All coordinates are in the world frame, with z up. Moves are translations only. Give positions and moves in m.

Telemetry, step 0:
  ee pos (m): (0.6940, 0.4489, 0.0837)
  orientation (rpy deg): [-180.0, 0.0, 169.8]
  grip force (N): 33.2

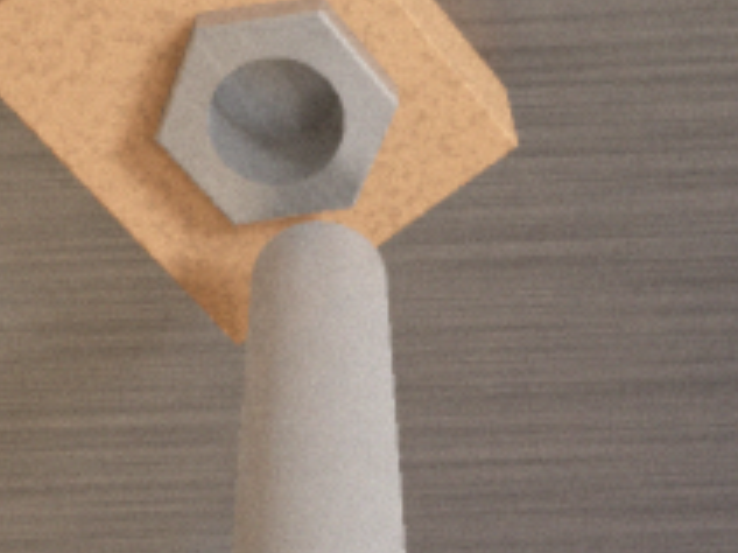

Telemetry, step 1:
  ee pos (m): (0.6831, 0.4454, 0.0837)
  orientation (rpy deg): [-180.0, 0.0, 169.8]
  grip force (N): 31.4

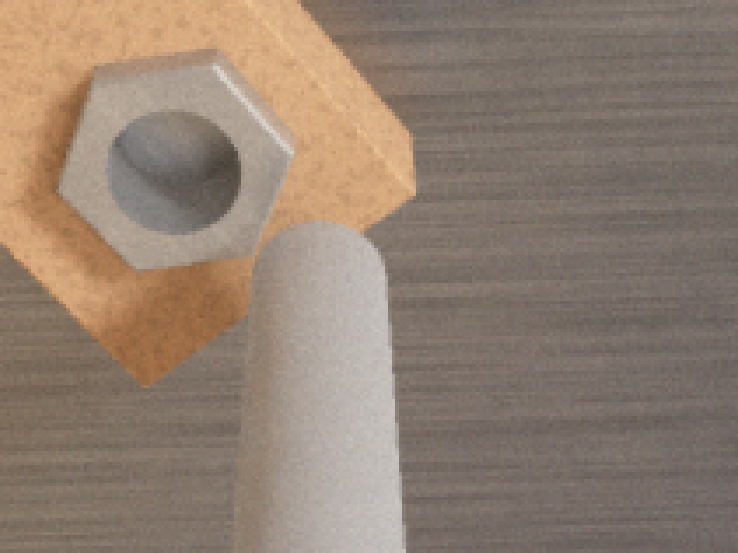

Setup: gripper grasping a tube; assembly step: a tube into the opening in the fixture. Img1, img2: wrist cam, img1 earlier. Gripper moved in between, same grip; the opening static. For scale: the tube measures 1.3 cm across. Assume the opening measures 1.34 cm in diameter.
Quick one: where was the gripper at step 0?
(0.6940, 0.4489, 0.0837)

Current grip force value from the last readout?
31.4 N
